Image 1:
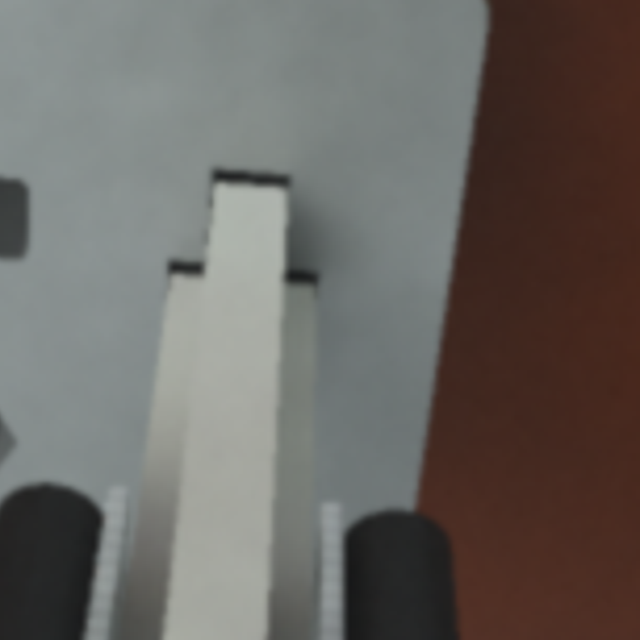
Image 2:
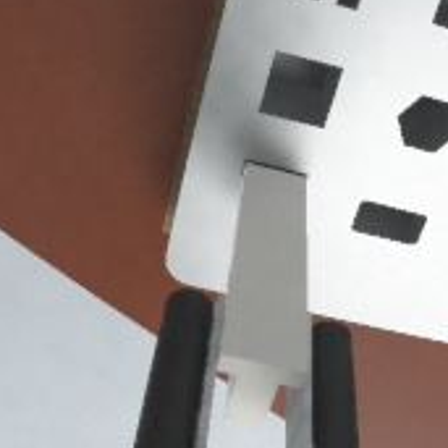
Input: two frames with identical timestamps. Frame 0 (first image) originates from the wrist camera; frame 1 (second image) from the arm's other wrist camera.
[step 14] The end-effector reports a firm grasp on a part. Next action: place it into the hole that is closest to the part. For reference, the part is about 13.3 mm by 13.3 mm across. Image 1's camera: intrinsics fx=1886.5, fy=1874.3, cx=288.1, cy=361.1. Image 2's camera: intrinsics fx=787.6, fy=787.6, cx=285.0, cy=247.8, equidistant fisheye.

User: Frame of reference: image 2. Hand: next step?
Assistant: It's lined up and straight, so guide it straight in.
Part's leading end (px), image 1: (246, 250)
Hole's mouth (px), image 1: (246, 238)
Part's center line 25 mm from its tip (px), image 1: (233, 409)
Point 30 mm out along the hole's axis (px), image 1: (228, 431)
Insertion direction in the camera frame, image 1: [0.03, -0.56, 0.83]
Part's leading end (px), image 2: (268, 196)
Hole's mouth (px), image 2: (269, 193)
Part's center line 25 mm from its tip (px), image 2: (263, 262)
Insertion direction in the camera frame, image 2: [0.02, -0.56, 0.83]
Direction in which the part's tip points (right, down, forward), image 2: [0.02, -0.56, 0.83]
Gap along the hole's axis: 1.6 mm
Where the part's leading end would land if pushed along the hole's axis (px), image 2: (269, 192)
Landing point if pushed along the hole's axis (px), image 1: (246, 241)

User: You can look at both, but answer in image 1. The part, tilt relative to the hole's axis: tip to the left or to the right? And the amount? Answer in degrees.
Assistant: 0 deg
